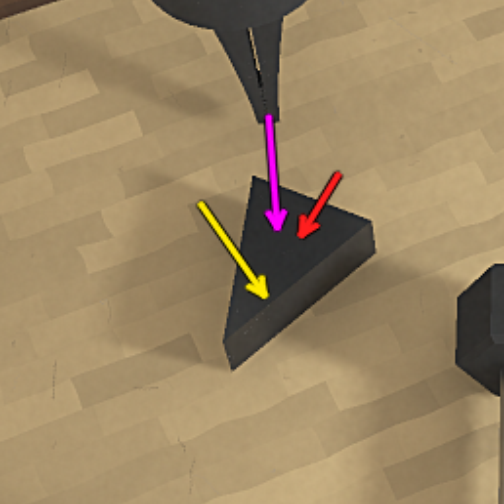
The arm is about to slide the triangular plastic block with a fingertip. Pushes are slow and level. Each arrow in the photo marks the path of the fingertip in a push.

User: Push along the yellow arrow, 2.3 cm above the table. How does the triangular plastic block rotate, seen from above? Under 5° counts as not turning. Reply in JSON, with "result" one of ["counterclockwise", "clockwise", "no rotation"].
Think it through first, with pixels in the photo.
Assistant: The push goes from (201, 204) to (264, 295).
In the photo, it goes mostly down.
The center of mass is at (286, 260). Projected to the push's height, it's at (284, 251).
The push's line passes left of the center of mass.
Pushing down, left of the center of mass, turns it counterclockwise.
Answer: {"result": "counterclockwise"}
